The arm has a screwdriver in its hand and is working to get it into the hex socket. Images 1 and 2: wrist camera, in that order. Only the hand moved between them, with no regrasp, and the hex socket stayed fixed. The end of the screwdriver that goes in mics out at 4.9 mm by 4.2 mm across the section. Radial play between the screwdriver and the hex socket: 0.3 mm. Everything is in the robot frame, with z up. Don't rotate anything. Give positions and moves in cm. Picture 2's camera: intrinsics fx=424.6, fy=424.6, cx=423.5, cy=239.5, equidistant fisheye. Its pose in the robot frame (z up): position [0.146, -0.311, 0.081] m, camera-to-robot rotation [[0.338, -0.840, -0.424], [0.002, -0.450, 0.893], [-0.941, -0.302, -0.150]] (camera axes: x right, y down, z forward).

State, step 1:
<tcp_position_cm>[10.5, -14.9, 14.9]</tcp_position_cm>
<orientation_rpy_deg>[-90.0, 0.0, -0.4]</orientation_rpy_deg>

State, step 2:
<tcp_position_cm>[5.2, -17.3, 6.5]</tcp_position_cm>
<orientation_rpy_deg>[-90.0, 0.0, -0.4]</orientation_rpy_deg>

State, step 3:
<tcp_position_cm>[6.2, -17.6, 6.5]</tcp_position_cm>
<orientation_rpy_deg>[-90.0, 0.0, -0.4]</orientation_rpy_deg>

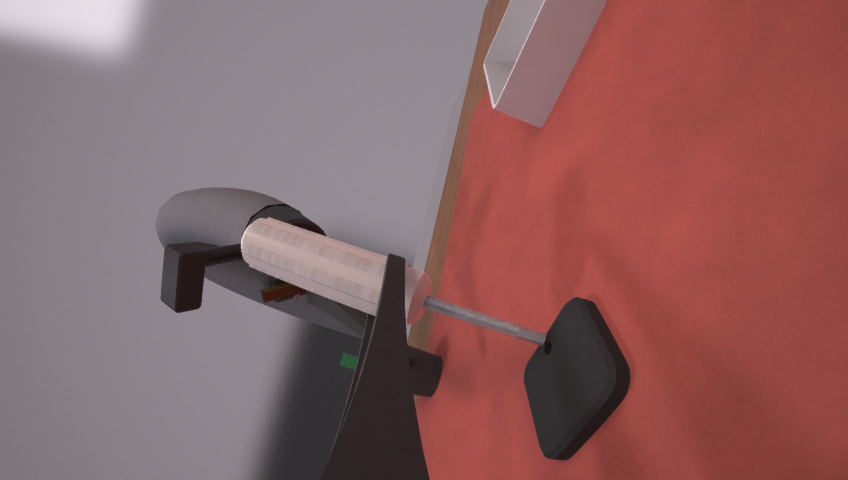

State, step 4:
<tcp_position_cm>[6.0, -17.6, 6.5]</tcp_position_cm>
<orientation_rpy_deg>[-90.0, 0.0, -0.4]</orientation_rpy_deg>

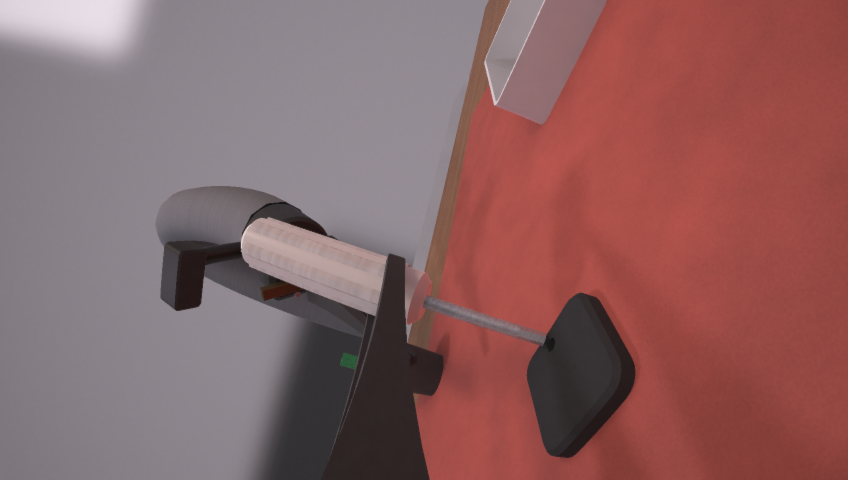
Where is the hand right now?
[6.0, -17.6, 6.5]
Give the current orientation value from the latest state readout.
[-90.0, 0.0, -0.4]
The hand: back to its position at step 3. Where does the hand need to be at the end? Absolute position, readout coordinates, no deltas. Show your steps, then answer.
Now at [6.0, -17.6, 6.5]
Move by [0.2, 0.0, 0.0]
x: 6.0 + 0.2 = 6.2
y: -17.6 + 0.0 = -17.6
z: 6.5 + 0.0 = 6.5
Answer: [6.2, -17.6, 6.5]
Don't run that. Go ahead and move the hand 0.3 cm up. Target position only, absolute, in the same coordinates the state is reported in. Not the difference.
[6.0, -17.6, 6.8]
